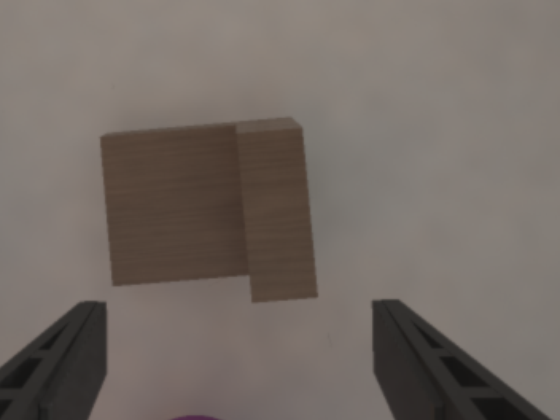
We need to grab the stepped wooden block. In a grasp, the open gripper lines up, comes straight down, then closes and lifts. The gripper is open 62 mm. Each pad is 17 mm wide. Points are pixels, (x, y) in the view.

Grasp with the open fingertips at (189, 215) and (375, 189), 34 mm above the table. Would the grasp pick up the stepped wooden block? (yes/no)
yes
